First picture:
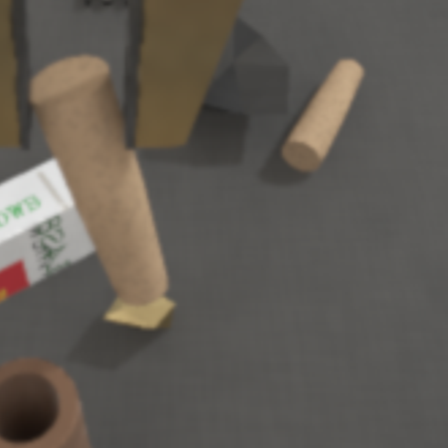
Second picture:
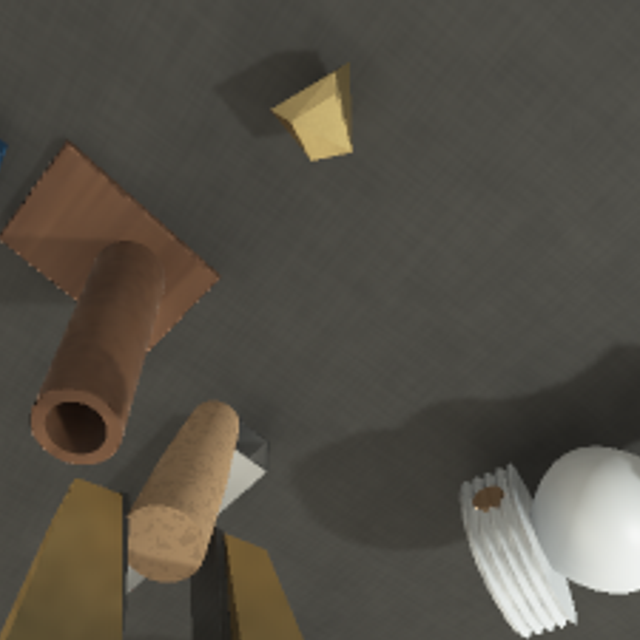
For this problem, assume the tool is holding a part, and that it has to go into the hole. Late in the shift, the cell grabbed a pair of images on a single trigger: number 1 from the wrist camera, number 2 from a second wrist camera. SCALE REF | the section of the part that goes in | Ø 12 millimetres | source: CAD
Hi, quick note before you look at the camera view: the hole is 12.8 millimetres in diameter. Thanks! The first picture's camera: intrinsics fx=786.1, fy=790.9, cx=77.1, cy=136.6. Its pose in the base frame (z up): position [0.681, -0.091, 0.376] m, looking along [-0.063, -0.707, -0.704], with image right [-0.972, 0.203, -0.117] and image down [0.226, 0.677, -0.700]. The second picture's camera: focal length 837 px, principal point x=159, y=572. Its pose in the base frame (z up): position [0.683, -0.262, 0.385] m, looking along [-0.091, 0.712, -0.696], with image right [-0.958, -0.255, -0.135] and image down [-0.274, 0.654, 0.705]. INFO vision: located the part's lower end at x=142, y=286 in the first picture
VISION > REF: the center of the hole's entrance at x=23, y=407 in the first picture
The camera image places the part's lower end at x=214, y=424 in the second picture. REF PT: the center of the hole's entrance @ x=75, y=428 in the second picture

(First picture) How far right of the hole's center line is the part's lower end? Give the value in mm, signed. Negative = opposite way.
+24.9
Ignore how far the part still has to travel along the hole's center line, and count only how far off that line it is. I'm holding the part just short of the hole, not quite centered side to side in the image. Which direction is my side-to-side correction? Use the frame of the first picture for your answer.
Leftward.
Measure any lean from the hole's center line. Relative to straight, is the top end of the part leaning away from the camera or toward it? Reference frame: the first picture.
It leans 10.8 degrees away from the camera.
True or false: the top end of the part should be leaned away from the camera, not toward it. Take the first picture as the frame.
False
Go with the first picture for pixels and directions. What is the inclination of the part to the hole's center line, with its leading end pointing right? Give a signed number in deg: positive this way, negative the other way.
+8.5
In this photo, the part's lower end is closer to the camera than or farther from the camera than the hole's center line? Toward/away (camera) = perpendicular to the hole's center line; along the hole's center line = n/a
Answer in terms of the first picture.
farther
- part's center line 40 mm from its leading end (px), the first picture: x=78, y=110
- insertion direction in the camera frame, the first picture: [0.12, 0.70, 0.70]
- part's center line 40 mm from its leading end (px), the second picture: x=169, y=526
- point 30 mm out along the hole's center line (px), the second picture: x=41, y=527
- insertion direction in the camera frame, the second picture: [0.13, -0.70, 0.70]
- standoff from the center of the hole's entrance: 5.3 mm
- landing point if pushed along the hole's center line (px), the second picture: x=216, y=408
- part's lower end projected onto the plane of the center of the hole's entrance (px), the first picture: x=143, y=302
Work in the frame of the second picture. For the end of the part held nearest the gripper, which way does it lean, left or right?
left
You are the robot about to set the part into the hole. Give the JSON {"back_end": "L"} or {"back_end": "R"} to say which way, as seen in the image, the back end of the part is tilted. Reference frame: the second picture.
{"back_end": "L"}
